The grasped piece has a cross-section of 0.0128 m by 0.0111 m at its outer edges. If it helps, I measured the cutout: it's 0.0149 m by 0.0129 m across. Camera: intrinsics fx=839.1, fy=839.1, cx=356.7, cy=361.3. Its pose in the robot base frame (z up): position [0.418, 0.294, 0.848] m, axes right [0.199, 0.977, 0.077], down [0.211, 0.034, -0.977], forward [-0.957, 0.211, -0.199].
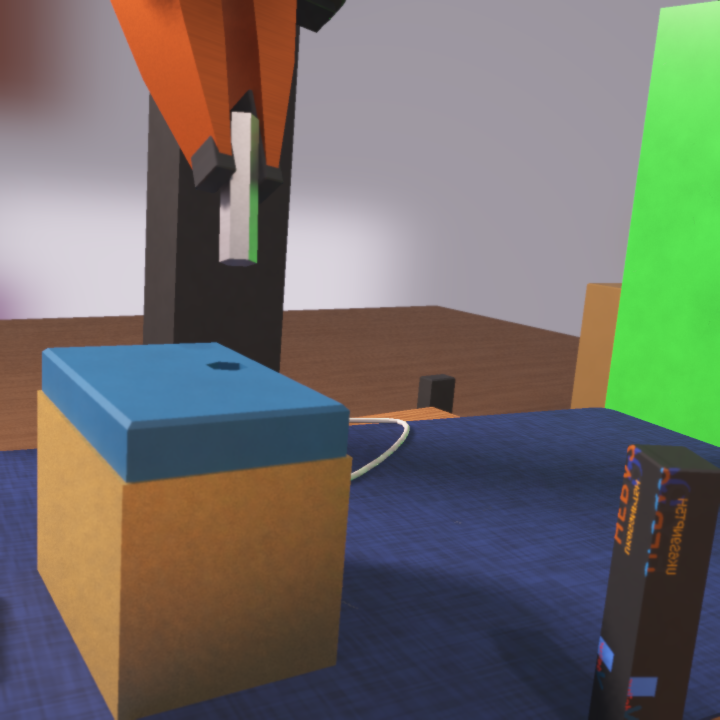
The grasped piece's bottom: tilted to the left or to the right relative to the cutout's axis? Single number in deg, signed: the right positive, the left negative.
2

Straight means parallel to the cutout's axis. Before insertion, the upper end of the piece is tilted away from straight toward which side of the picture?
Left

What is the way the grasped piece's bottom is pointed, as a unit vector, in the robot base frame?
[0.31, 0.01, -0.95]

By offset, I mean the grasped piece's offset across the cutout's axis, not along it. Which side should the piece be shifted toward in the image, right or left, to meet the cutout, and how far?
Left, 2.2 mm

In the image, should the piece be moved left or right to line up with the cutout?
Left

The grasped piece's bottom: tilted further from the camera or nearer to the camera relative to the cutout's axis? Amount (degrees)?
18° nearer

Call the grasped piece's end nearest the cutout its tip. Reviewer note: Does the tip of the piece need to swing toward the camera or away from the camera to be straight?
The tip needs to swing 18° away from the camera.

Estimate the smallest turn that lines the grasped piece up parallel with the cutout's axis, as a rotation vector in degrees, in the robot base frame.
[-1, 18, 0]

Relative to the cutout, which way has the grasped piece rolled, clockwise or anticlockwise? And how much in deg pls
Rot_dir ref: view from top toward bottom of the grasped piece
8° anticlockwise

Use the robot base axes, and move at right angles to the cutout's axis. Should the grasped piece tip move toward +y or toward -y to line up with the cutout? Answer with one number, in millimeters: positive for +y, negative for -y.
-2.3

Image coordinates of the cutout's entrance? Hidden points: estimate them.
(226, 366)

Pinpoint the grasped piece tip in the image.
(238, 262)

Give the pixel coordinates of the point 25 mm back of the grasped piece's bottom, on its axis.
(239, 191)

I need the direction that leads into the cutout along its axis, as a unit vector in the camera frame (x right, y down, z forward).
[-0.08, 0.98, 0.20]

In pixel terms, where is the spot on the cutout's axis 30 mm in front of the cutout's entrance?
(230, 280)

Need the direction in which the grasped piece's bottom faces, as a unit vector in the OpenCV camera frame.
[0.00, 0.99, -0.10]

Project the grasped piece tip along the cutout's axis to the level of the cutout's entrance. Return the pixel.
(233, 365)
